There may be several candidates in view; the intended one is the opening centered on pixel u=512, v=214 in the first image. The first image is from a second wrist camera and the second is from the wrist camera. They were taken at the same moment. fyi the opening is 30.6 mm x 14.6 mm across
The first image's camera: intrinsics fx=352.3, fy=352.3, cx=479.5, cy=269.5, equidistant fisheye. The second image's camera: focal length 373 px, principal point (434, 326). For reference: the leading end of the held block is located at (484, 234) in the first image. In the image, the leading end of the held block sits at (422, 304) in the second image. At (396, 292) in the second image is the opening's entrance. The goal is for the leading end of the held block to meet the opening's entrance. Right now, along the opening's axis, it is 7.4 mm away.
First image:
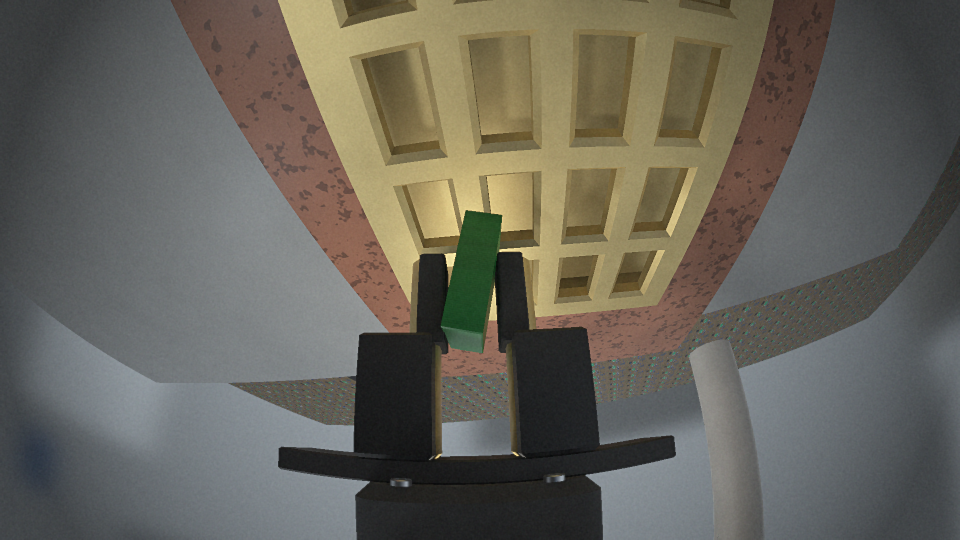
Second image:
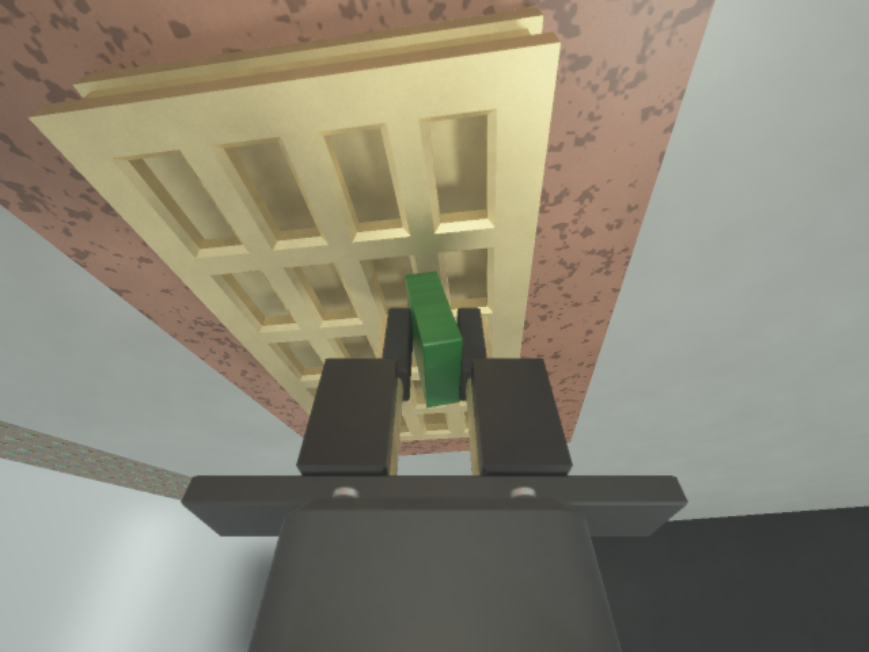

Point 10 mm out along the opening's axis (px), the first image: (515, 237)
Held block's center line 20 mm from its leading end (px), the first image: (473, 293)
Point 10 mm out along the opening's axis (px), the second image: (395, 313)
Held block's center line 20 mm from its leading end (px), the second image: (433, 342)
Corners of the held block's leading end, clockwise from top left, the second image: (404, 274), (436, 270), (437, 330), (410, 334)
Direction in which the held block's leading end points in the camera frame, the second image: [-0.20, -0.63, 0.75]
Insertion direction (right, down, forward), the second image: [-0.02, -0.80, 0.60]
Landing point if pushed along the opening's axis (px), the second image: (422, 288)
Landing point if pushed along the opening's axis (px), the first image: (483, 218)
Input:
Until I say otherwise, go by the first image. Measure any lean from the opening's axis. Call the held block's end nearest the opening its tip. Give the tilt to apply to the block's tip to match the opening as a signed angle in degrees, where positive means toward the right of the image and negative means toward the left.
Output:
-11.4°
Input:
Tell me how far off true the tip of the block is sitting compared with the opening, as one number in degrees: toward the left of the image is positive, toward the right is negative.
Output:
-11.4°
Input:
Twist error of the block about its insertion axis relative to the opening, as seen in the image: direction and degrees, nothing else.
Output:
clockwise 6.6°
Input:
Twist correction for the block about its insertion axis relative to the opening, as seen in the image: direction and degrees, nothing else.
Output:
counterclockwise 6.6°
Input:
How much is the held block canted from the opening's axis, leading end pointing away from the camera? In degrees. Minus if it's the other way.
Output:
-12.0
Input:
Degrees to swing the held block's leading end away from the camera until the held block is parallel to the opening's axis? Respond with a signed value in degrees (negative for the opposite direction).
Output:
12.0
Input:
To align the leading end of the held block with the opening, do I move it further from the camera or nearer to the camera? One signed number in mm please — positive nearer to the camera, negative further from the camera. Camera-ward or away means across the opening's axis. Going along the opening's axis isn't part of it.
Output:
0.7
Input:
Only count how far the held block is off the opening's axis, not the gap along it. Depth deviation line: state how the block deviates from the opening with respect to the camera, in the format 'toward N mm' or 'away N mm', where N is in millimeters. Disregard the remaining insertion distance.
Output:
away 0.7 mm
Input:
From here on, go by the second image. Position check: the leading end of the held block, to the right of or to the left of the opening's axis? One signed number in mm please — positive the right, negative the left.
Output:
9.4
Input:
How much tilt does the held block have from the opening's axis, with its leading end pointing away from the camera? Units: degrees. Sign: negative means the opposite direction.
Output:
13.7
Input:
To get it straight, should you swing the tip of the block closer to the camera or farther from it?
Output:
closer
